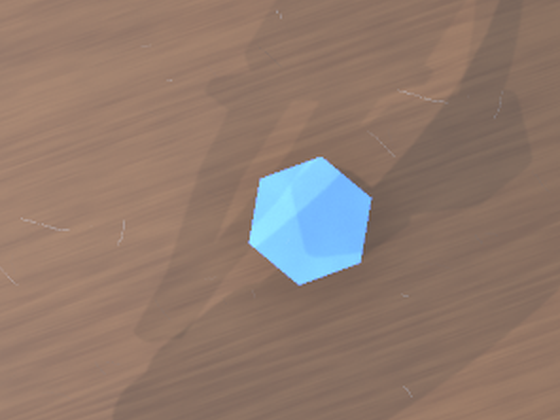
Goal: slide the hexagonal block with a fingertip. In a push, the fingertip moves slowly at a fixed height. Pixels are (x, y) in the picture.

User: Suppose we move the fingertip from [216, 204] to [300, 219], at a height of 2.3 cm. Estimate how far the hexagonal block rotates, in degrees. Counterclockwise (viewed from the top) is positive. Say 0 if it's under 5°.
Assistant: 0
